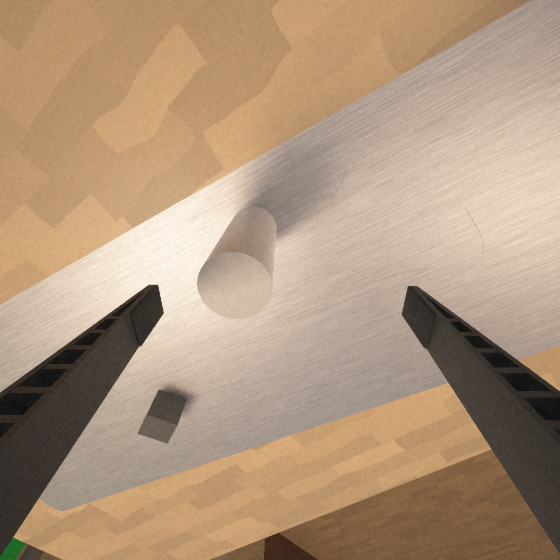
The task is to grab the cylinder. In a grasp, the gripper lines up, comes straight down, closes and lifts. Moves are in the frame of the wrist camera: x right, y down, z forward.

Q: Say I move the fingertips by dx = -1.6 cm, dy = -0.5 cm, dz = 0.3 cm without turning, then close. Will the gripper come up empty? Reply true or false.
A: false

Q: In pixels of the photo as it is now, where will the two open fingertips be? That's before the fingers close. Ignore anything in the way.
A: (127, 287) and (365, 288)
